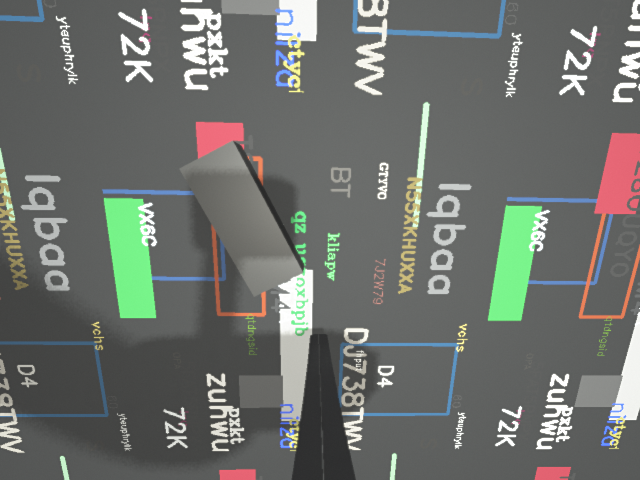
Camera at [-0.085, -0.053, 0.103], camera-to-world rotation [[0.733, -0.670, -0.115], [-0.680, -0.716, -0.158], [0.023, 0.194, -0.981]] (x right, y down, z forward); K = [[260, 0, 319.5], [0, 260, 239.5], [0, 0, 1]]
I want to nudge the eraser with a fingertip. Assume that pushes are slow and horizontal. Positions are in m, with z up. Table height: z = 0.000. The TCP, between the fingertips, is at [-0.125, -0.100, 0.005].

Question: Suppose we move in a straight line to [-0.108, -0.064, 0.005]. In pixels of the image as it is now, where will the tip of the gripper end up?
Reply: [288, 251]

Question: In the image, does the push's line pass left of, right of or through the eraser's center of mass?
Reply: Right of it

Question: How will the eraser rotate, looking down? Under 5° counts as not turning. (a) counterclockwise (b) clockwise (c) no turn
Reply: a
